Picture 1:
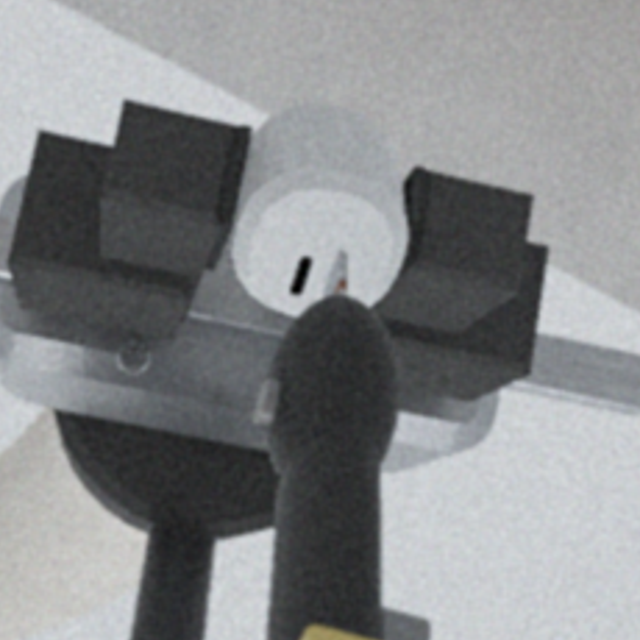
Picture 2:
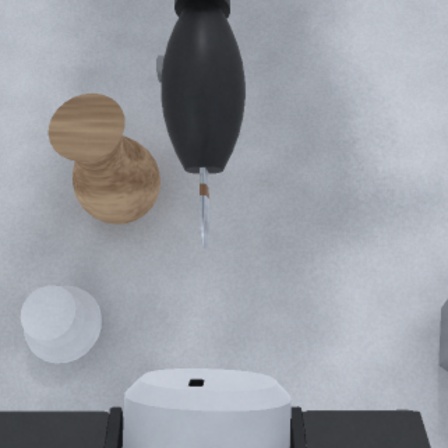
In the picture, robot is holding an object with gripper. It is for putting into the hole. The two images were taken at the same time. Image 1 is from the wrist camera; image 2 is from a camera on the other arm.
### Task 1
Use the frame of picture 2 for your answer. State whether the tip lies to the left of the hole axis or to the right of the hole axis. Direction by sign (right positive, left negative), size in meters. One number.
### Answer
+0.0004

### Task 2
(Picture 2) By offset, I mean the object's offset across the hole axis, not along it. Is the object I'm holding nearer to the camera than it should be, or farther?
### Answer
It's farther than it should be.

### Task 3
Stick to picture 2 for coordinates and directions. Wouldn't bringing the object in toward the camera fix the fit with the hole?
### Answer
Yes

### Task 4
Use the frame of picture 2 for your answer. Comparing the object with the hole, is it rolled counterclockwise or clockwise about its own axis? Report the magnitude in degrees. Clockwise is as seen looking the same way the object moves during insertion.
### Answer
Clockwise, 4 deg

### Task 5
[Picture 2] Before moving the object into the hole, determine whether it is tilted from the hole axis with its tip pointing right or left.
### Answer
Right

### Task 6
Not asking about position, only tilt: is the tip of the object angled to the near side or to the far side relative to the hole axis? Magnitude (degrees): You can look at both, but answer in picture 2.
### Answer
0 deg
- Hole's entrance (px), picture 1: (301, 276)
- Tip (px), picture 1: (336, 260)
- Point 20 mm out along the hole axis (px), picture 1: (301, 393)
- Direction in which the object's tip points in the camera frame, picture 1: [0.02, -0.60, 0.80]
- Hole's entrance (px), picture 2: (196, 382)
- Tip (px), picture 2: (204, 248)
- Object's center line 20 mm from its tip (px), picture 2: (203, 93)
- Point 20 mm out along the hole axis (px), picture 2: (203, 197)
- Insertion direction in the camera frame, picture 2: [-0.03, 1.00, -0.06]
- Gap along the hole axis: 0.0150 m
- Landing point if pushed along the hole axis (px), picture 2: (200, 367)
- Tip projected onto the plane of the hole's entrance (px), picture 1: (333, 179)
